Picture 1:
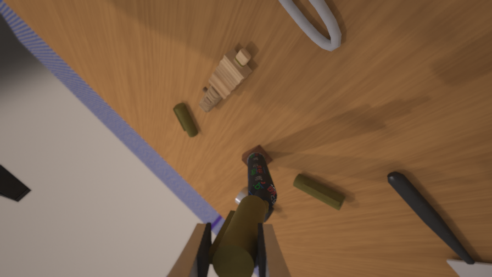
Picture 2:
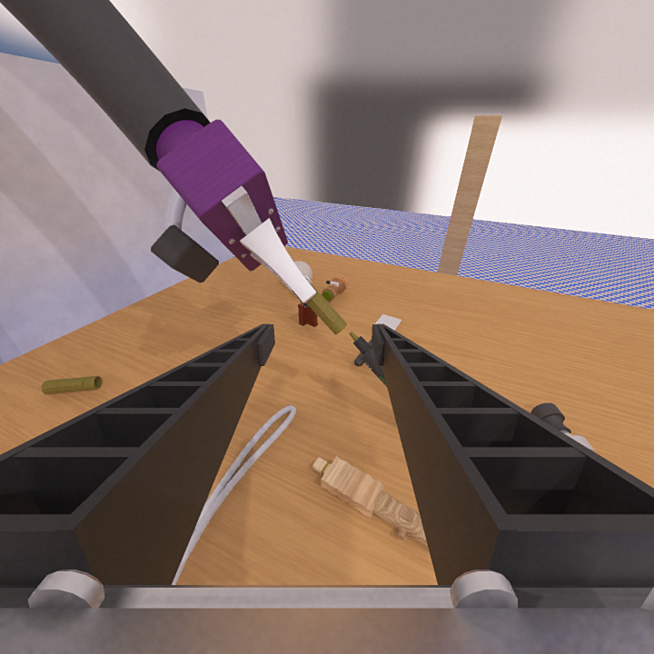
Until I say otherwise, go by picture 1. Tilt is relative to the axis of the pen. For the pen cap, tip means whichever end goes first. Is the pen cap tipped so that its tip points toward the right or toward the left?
Its tip points toward the right.
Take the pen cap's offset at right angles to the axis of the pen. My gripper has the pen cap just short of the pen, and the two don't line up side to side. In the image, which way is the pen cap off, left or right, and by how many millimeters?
Left, 6.6 mm
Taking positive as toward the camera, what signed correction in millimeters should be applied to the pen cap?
-5.6 mm
